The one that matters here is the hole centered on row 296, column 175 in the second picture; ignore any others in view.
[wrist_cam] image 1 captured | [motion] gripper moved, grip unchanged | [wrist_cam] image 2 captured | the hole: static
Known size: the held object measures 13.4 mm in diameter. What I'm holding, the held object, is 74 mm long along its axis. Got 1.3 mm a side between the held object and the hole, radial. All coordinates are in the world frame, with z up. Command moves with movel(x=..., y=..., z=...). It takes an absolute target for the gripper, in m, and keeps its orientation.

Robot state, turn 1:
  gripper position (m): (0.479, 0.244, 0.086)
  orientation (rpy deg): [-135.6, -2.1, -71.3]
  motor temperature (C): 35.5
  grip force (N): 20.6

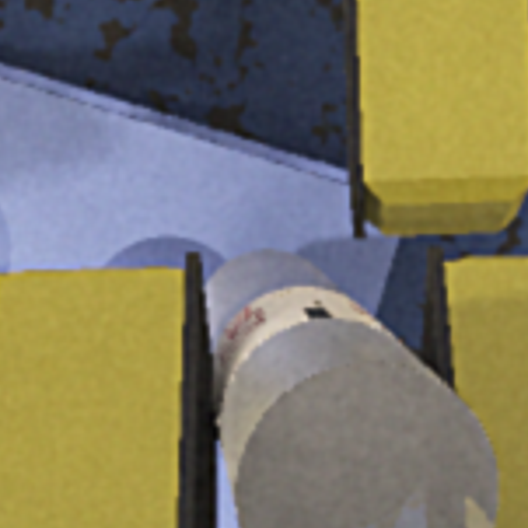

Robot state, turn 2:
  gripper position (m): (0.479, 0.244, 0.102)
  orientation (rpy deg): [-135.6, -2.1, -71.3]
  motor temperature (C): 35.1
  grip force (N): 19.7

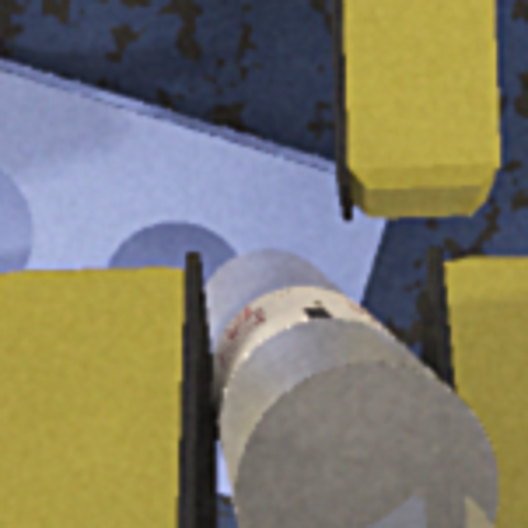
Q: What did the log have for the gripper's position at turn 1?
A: (0.479, 0.244, 0.086)

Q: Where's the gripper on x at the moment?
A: 0.479 m
